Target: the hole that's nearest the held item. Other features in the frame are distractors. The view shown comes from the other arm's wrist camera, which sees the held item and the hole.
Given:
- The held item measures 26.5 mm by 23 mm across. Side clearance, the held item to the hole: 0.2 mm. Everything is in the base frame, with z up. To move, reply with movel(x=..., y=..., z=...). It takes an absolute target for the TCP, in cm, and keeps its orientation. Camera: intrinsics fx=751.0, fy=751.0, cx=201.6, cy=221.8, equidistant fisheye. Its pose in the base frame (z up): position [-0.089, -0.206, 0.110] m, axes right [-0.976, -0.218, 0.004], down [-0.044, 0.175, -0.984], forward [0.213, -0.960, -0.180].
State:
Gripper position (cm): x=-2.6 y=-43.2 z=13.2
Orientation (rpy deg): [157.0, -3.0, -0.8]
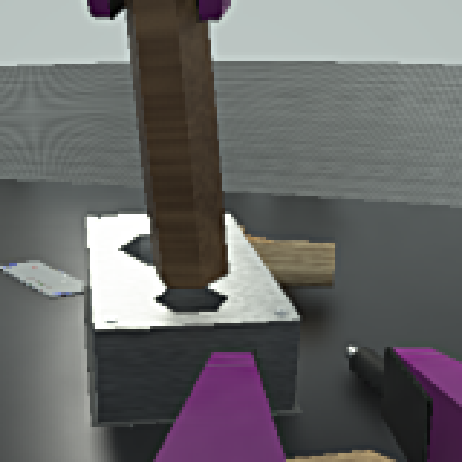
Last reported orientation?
[157.0, -3.0, -0.8]
